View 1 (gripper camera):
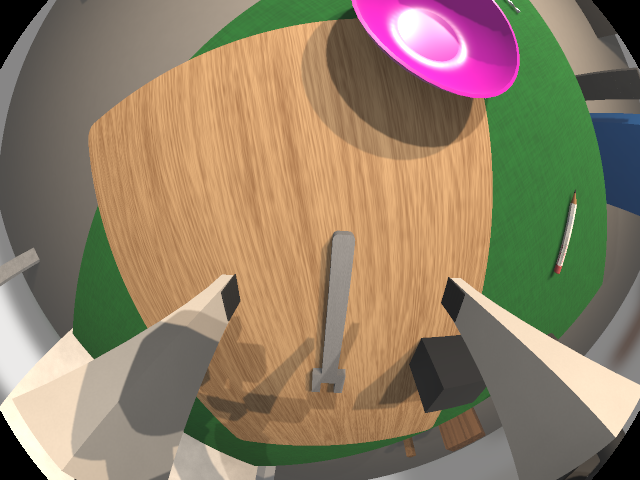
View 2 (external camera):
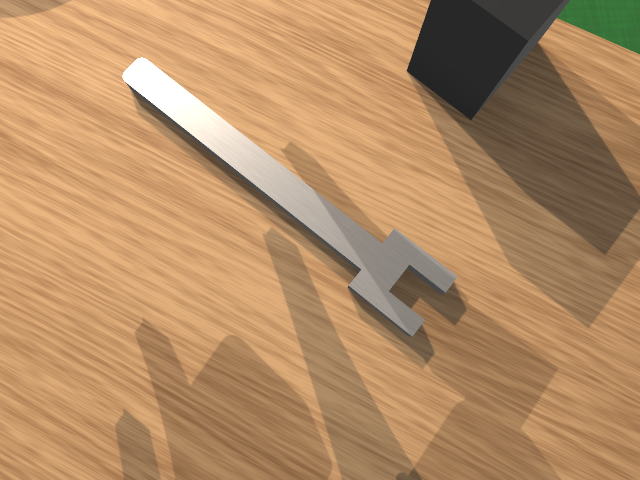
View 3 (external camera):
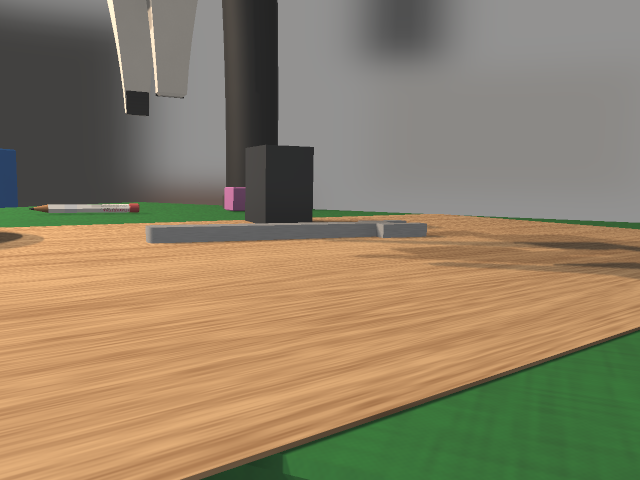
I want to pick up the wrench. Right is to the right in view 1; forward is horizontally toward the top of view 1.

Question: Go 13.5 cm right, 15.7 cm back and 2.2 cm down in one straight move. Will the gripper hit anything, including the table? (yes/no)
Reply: yes
